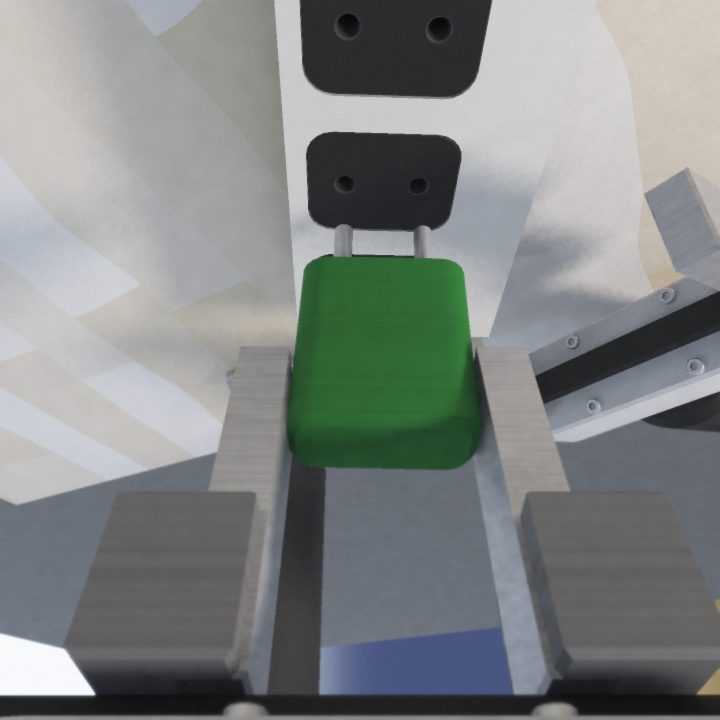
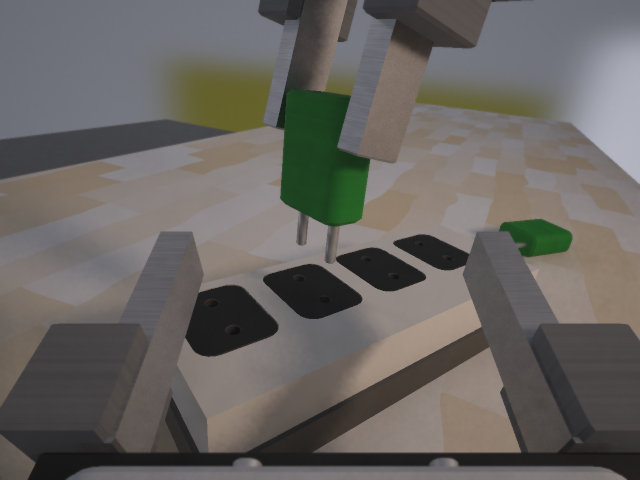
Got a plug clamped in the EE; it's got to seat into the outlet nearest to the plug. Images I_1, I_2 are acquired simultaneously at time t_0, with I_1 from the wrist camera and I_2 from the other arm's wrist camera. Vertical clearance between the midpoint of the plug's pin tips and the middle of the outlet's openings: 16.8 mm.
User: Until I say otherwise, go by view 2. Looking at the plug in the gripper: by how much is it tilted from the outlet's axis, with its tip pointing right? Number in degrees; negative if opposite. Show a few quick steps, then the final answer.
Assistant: Tip at (314, 252)
50 mm back along its center line: (327, 125)
If it were straight, that would be at (326, 126)
The difference has a component of 1.2 px right
At about 2.81 px/mm, that's 1.2 / 2.81 = 0.4 mm
Its back end leans asin(0.4 / 50) = 0° that way
Answer: 0
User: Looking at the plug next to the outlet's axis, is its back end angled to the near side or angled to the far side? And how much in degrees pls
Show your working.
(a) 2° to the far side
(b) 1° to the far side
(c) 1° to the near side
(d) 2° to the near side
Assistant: If it were straight, the plug would be seen about 64° from end-on
It's seen about 66° from end-on
Its back end leans 66 - 64 = 2° to the far side, so its tip points to the near side
Answer: a
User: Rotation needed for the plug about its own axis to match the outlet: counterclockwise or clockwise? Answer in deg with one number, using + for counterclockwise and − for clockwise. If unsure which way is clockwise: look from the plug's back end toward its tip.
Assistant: -2
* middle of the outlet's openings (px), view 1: (381, 185)
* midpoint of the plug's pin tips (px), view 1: (383, 230)
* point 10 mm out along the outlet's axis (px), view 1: (382, 211)
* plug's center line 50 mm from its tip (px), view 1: (382, 400)
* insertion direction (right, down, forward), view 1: [0.00, -0.81, 0.59]
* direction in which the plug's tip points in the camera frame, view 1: [0.02, -0.79, 0.61]
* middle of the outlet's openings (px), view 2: (311, 288)
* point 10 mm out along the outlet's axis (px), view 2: (313, 267)
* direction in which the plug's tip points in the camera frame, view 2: [-0.10, 0.92, 0.38]
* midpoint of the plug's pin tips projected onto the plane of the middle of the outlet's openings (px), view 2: (311, 288)
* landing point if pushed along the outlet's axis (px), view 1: (381, 185)
